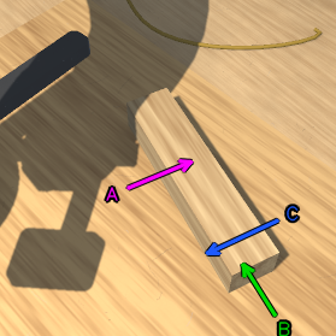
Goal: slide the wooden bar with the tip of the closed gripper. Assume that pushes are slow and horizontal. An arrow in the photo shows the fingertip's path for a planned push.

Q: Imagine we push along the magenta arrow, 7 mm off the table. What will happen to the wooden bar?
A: It slides, and turns clockwise by about 30° (seen from above).
